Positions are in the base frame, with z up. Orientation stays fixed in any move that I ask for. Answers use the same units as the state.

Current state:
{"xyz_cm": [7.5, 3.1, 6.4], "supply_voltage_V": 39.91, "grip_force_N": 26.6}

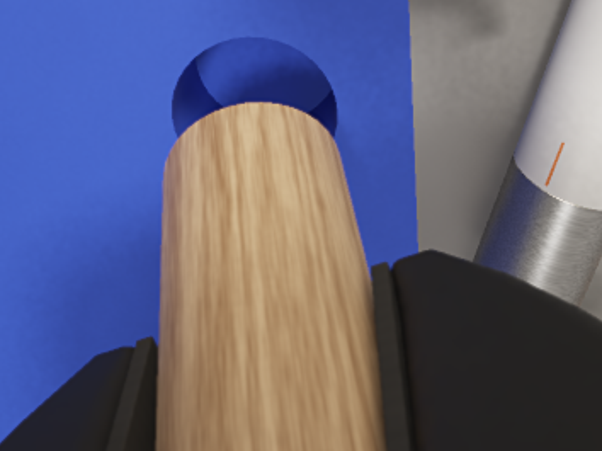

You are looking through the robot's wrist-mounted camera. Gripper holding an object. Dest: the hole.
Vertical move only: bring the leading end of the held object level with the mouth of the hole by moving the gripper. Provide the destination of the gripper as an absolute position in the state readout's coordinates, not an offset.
[7.5, 3.1, 5.4]

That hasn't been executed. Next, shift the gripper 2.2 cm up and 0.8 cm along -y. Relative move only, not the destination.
[0.0, -0.8, 2.2]
